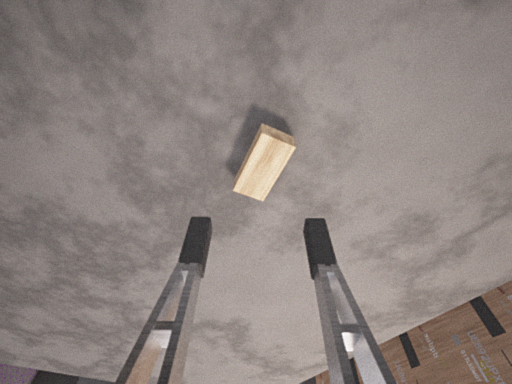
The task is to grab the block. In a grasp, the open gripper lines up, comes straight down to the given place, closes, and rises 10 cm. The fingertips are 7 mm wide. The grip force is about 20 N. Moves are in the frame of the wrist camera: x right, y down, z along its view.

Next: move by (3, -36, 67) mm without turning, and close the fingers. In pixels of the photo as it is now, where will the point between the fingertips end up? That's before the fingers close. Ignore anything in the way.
(261, 161)

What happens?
It's held firmly, and lifts cleanly.
